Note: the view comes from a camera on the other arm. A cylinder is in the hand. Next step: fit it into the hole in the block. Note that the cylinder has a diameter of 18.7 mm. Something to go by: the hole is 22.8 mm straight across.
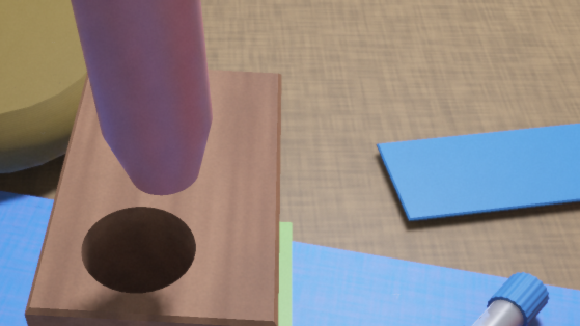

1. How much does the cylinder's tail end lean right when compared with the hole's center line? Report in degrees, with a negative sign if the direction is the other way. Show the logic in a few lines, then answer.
Tip at [165, 172]
30 mm back along its center line: [139, 16]
If it were straight, that would be at [157, 23]
The difference has a component of 17.8 px left
At about 6.78 px/mm, that's 17.8 / 6.78 = 2.6 mm
Its tail end leans asin(2.6 / 30) = 5° that way, so its tip points right
Final answer: -5
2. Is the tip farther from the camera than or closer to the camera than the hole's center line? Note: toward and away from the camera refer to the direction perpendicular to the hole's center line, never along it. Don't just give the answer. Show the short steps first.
Tip at [165, 172], hole at [138, 248]
Gap along the axis ≈ 21.9 mm
Pushed straight in, it lands at [169, 253]
Its miss has a component of 7.1 px closer to the camera
Scale that way ≈ 3.82 px/mm
Offset = 7.1 / 3.82 = 1.9 mm
Final answer: closer
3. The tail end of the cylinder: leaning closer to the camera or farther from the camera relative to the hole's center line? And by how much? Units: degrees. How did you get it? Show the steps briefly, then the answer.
Tip at [165, 172]
30 mm back along its center line: [139, 16]
If it were straight, that would be at [157, 23]
The difference has a component of 8.8 px farther from the camera
At about 3.92 px/mm, that's 8.8 / 3.92 = 2.2 mm
Its tail end leans asin(2.2 / 30) = 4° that way, so its tip points closer to the camera
Final answer: 4° farther
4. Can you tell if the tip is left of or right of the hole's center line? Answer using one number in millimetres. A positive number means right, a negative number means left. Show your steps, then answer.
Tip at [165, 172], hole at [138, 248]
Gap along the axis ≈ 21.9 mm
Pushed straight in, it lands at [169, 253]
Its miss has a component of 30.1 px right
Scale that way ≈ 5.06 px/mm
Offset = 30.1 / 5.06 = 5.9 mm
Final answer: 5.9
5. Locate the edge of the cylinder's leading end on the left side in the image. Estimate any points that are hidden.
[131, 176]
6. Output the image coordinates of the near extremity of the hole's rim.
[141, 293]
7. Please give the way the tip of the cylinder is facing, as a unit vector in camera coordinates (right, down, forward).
[0.07, 0.67, 0.74]
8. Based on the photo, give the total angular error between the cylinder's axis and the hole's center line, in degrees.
7
